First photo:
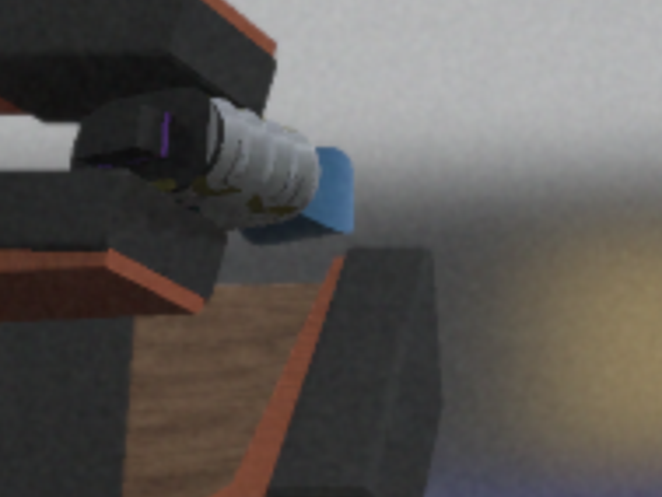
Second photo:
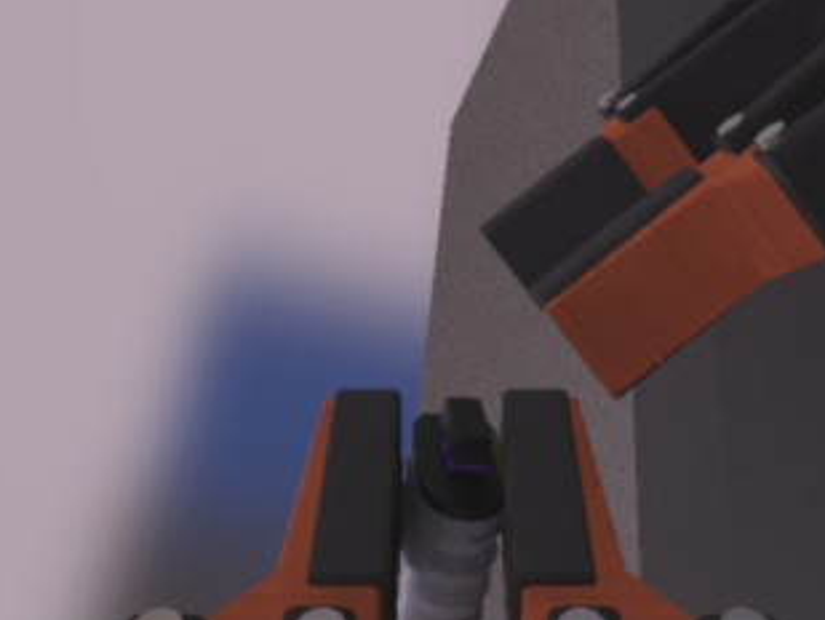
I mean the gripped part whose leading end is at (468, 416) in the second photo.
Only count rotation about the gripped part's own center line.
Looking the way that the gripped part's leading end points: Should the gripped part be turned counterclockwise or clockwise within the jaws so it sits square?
counterclockwise

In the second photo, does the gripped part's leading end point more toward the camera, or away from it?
toward

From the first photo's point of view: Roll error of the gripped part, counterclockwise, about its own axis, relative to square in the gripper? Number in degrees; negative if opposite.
9
